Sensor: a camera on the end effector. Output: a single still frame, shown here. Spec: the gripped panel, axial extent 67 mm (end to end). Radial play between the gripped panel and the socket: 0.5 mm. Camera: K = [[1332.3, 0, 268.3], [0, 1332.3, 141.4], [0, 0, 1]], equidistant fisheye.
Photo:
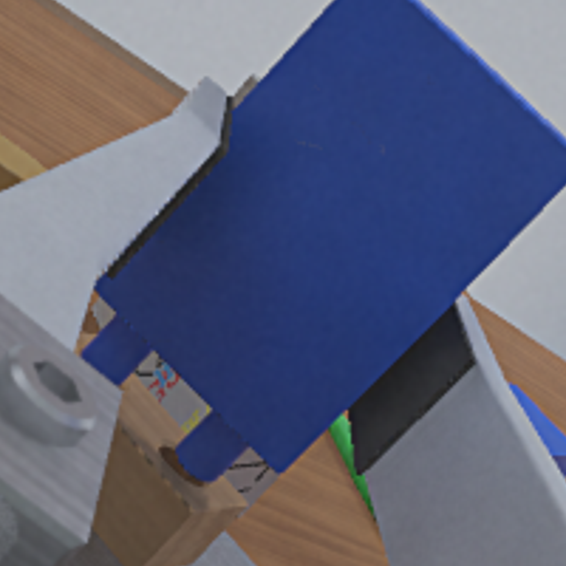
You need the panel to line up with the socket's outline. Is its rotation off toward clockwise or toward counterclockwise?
It's off toward counterclockwise.
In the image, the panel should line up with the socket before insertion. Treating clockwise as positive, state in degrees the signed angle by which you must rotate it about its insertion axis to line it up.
+16.3°
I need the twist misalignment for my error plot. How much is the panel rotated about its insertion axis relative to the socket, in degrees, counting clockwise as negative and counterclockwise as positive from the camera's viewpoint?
16.3°
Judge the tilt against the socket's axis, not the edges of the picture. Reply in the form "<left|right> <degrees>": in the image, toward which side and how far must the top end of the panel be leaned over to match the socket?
left 2.1
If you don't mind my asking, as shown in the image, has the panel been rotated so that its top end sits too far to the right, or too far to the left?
Its top end sits 2.1° too far to the right.
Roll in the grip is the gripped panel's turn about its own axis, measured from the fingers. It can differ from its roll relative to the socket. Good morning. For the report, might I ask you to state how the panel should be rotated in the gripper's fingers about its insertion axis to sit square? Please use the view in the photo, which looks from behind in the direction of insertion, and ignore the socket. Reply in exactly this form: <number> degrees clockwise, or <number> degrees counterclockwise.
18.6 degrees counterclockwise
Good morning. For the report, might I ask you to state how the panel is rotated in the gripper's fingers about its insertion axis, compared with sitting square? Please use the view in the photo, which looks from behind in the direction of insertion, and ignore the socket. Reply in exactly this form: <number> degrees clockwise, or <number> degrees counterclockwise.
18.6 degrees clockwise
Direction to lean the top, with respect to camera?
Away from the camera.
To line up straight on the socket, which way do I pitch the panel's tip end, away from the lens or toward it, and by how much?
Toward the lens, 2.4°
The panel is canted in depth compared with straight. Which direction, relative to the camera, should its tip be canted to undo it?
Toward the camera
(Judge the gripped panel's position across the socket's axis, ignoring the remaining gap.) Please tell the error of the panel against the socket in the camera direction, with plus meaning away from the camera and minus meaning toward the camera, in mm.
-6 mm
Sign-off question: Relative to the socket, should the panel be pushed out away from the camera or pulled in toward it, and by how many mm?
Out away from the camera, 6 mm
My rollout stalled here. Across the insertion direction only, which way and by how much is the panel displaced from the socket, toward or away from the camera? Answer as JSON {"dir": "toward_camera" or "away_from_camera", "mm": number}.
{"dir": "toward_camera", "mm": 6}
